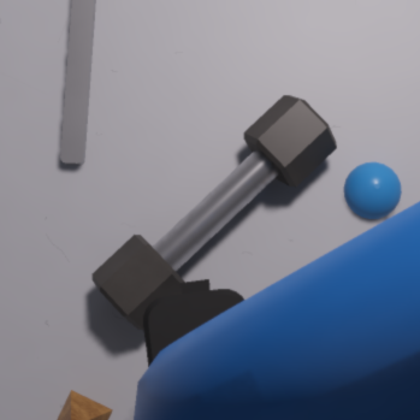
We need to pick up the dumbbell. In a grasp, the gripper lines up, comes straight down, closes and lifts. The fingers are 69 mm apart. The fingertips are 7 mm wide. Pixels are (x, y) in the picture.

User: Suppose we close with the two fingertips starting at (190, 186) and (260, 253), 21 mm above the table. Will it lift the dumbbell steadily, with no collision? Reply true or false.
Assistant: true
